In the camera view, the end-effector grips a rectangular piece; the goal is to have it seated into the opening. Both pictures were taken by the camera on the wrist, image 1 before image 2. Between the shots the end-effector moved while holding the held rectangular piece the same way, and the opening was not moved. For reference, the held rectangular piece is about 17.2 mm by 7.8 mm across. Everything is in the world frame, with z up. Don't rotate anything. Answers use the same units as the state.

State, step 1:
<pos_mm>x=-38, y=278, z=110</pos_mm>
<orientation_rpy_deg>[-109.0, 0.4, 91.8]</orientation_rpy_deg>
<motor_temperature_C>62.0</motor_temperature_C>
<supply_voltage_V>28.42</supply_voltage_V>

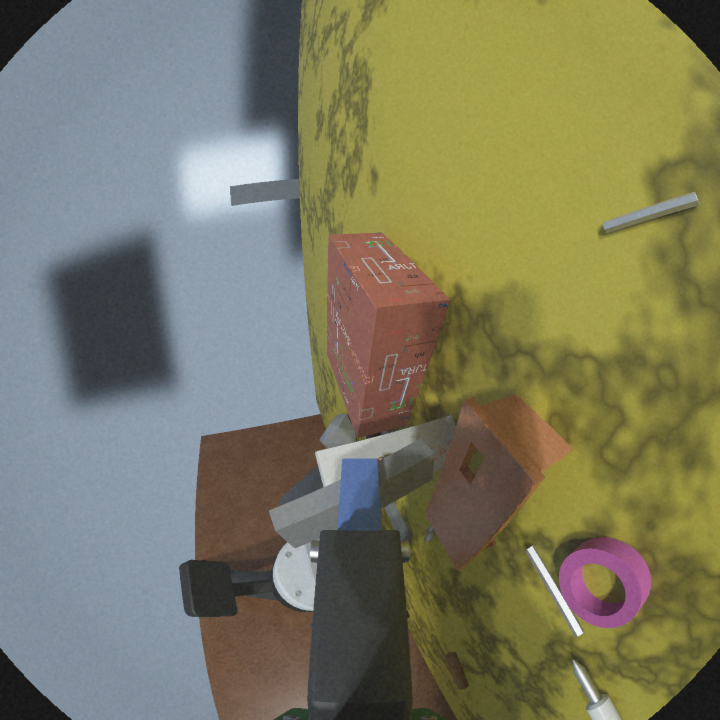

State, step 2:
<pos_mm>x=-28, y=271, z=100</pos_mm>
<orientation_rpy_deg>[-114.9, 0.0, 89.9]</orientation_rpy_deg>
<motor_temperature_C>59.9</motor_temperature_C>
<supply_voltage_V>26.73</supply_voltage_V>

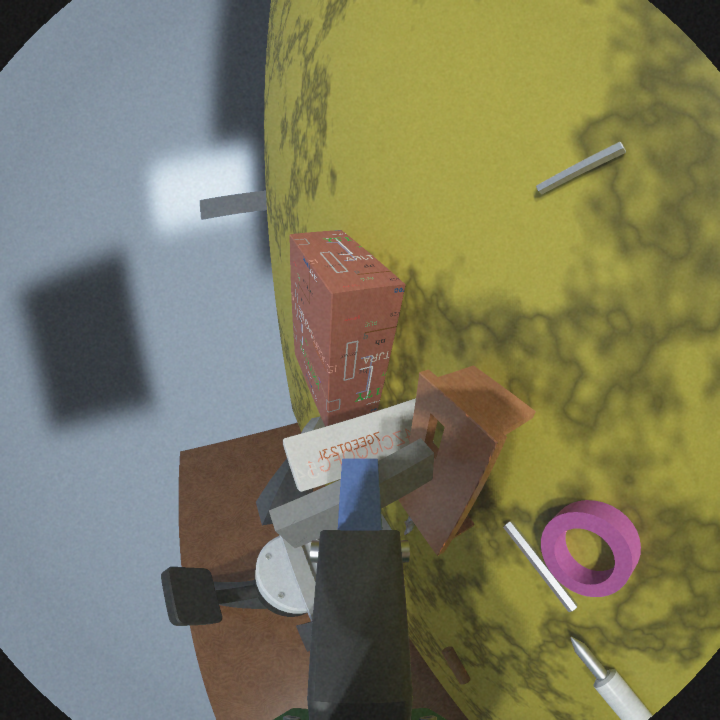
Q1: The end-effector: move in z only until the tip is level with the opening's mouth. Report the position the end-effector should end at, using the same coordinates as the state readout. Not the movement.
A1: x=-28, y=271, z=91
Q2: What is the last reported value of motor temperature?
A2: 59.9 C
